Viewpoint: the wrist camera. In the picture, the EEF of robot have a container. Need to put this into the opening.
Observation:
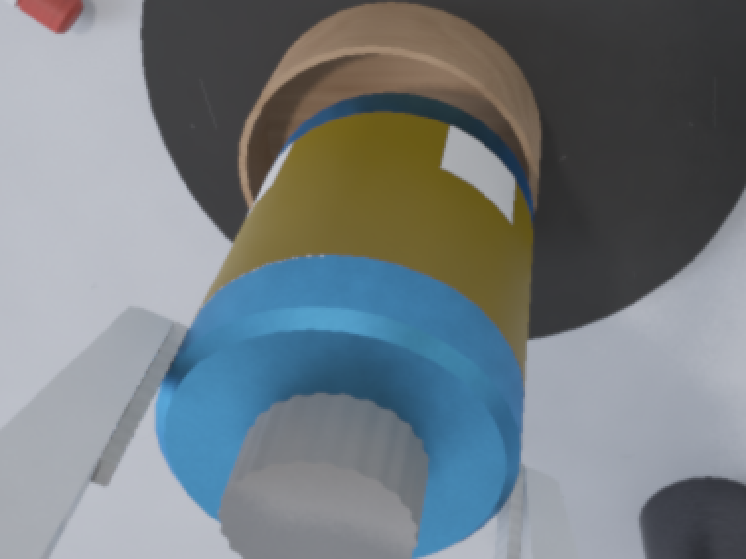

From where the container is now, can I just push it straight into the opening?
No. Move the container 4 mm left. Then push it straight in.
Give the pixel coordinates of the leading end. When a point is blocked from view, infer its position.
[404, 206]
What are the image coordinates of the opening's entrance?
[389, 186]
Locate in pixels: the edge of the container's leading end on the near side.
[434, 103]
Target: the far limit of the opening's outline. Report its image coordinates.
[359, 292]
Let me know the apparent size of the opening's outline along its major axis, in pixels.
288 px
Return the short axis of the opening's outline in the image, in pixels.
238 px
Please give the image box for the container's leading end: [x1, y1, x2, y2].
[284, 98, 523, 299]
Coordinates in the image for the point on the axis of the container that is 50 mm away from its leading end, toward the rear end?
[359, 376]
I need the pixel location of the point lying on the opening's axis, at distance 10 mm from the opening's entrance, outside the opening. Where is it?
[381, 213]
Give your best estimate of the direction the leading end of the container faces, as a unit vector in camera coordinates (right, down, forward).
[0.01, -0.56, 0.83]
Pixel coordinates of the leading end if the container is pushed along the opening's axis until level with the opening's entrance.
[408, 193]
